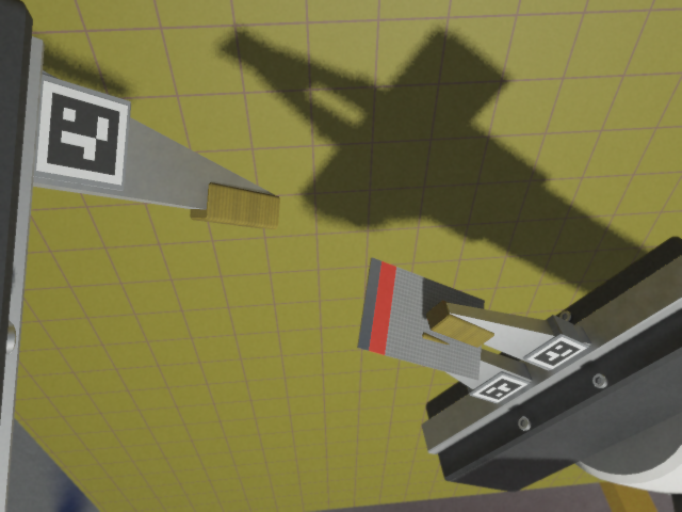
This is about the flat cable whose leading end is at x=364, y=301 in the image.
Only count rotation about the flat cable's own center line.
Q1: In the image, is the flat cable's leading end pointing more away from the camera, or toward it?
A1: toward

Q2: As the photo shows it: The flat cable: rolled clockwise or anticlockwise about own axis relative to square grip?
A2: clockwise

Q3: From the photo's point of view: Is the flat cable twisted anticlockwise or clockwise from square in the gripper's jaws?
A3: clockwise

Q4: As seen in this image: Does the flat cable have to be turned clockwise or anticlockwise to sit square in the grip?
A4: anticlockwise
